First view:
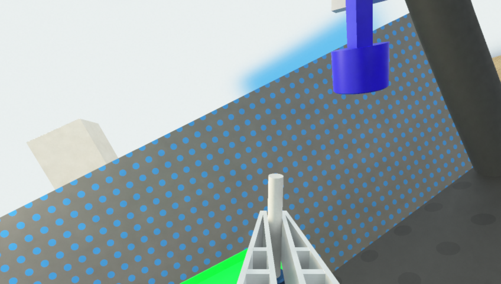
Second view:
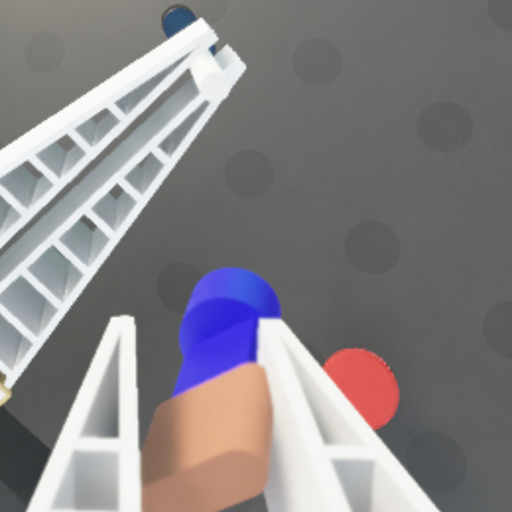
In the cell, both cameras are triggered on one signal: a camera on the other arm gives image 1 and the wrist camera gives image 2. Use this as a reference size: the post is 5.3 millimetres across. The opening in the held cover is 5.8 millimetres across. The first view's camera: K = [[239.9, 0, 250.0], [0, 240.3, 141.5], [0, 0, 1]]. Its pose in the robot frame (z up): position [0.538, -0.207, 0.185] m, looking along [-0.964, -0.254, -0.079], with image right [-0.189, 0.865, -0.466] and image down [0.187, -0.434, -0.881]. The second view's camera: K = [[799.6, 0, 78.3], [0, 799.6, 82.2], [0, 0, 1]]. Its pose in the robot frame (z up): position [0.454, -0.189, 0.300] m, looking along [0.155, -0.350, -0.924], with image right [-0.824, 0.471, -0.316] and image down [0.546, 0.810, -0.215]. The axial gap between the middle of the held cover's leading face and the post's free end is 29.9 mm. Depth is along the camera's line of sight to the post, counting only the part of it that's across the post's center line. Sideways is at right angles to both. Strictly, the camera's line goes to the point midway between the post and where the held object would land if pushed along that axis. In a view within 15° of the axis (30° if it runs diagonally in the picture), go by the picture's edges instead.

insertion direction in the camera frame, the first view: [0.00, 0.98, 0.19]
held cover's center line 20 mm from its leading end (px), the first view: (357, 1)
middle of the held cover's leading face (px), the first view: (359, 88)
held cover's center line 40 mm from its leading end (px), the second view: (193, 490)
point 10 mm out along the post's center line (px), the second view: (221, 99)
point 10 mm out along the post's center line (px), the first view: (276, 148)
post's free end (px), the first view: (275, 175)
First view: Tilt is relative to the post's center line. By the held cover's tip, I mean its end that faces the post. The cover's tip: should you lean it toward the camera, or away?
toward
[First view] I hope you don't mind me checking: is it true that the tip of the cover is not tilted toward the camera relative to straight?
Yes
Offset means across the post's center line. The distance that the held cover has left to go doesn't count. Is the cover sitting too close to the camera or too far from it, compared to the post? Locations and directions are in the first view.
Too close
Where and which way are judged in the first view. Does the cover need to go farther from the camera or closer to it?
Farther from the camera, by 13.3 mm.
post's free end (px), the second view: (214, 87)
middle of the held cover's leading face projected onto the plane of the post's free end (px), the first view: (350, 197)
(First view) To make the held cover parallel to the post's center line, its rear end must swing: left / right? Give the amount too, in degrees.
right, 8°
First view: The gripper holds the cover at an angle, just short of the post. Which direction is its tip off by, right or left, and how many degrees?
Right, 8 degrees
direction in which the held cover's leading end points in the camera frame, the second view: [0.29, -0.17, 0.94]
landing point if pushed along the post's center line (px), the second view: (212, 230)
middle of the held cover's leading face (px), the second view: (235, 309)
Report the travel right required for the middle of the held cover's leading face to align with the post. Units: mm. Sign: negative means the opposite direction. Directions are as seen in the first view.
-23.0
